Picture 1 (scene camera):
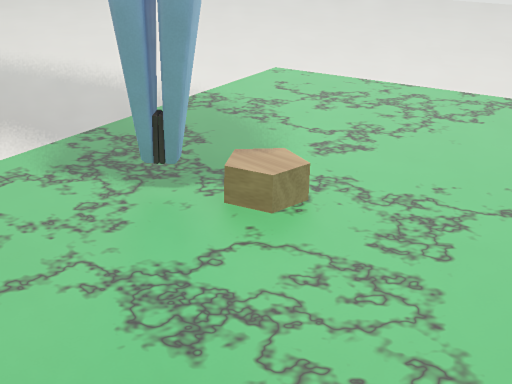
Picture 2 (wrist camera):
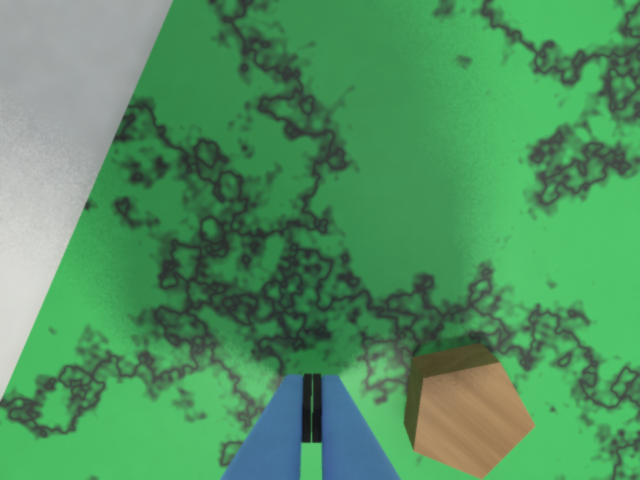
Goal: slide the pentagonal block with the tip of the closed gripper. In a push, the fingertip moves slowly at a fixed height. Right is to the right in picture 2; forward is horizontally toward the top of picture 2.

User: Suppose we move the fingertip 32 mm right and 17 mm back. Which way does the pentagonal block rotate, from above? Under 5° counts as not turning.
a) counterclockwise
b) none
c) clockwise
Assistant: a
